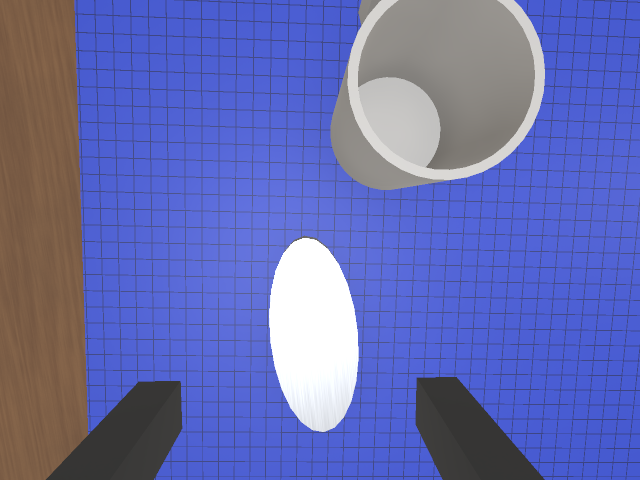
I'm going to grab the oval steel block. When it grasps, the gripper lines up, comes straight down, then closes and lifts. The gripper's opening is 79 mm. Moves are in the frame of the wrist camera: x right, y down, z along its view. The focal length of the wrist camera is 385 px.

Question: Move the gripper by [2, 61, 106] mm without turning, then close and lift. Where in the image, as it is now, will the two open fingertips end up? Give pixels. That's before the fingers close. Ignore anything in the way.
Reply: [247, 428] and [375, 425]

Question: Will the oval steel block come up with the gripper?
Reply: No
